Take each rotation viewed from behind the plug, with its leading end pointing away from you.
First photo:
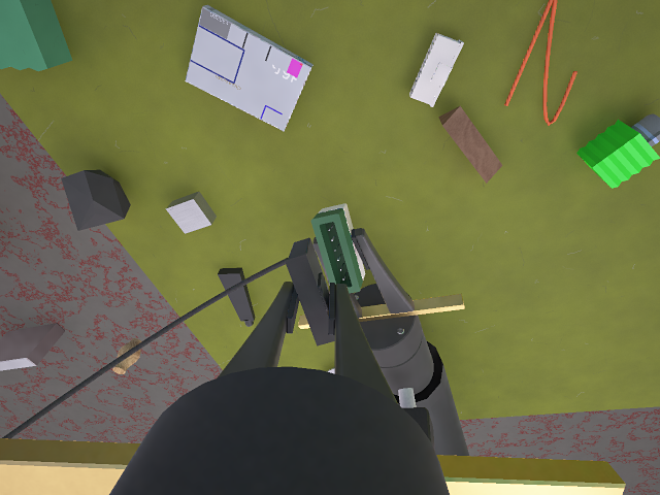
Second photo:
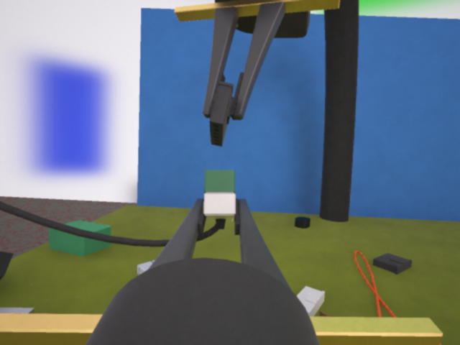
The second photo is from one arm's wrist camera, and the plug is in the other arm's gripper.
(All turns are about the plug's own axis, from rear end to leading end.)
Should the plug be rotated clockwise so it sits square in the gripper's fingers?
yes
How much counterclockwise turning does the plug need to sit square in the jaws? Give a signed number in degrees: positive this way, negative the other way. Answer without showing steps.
-20
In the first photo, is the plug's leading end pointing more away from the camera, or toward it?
away
